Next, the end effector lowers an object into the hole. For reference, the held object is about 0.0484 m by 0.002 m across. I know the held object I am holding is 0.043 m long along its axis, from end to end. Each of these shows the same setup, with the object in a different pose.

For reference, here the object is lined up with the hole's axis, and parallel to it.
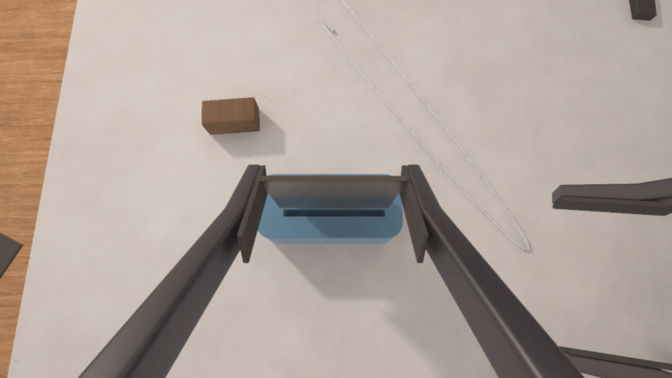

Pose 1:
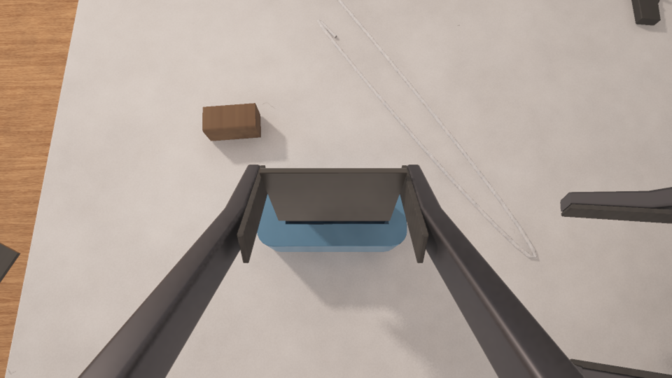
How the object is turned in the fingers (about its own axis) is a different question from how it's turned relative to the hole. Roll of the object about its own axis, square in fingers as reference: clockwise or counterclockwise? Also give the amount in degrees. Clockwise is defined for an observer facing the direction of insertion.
0.0 deg
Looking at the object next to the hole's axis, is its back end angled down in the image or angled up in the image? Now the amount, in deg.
up, 11.0 deg
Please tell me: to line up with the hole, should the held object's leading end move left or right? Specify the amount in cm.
right, 0.1 cm
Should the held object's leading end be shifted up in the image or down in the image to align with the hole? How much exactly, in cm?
up, 0.2 cm
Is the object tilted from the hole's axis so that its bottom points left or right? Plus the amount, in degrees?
right, 0.1 deg

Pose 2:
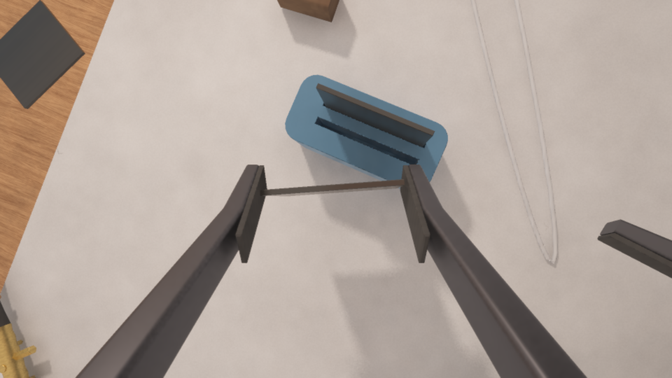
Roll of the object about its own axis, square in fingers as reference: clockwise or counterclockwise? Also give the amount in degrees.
counterclockwise, 4.1 deg
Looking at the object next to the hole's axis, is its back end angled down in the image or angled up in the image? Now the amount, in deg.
0.0 deg
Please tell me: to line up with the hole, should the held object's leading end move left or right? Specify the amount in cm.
right, 1.1 cm
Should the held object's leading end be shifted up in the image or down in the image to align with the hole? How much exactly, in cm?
up, 2.2 cm
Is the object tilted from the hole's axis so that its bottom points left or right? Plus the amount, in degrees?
0.0 deg

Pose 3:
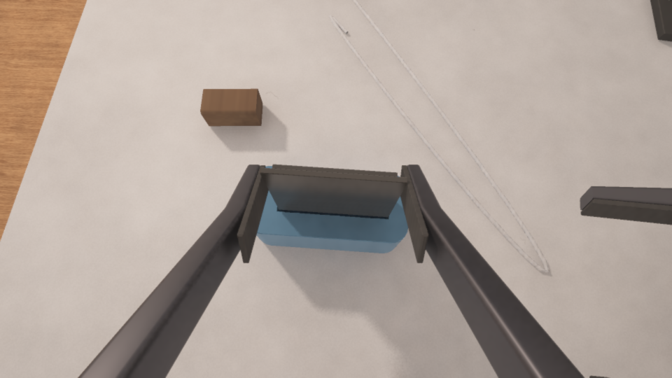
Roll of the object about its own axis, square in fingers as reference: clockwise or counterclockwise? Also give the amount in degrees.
clockwise, 4.0 deg
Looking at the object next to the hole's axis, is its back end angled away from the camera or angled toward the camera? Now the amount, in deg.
0.0 deg
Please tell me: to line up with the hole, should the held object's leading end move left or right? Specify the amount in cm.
0.0 cm
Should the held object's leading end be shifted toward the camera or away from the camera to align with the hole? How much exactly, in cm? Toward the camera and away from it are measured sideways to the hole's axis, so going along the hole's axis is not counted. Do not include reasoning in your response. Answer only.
0.0 cm
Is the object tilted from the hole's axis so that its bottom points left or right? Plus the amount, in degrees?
0.0 deg
